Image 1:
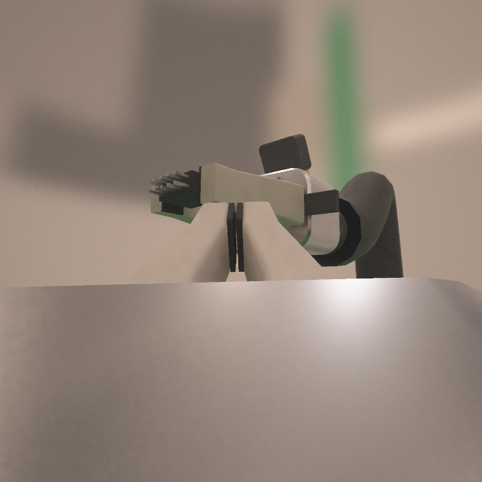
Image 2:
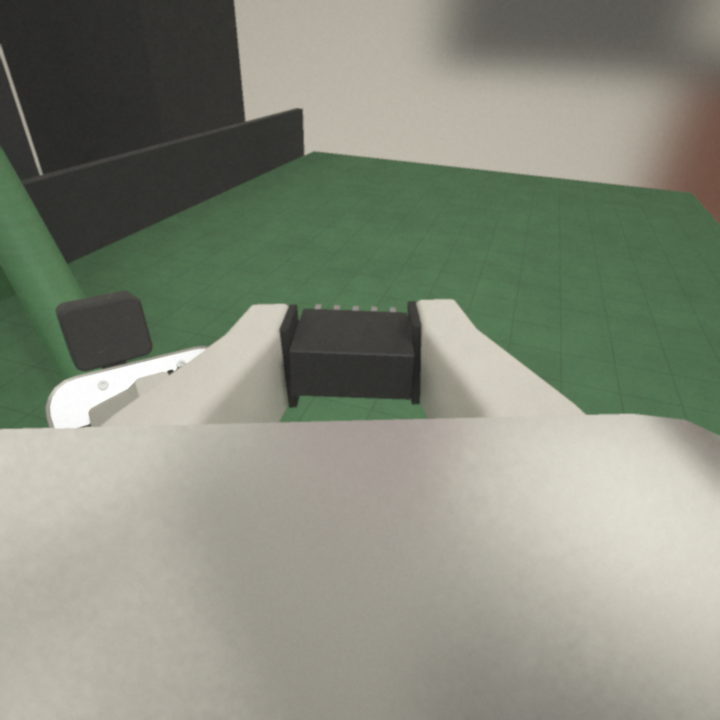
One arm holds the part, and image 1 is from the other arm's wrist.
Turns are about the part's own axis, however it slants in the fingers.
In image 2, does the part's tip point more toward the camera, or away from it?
Away
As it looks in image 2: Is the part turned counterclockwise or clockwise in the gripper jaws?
Clockwise
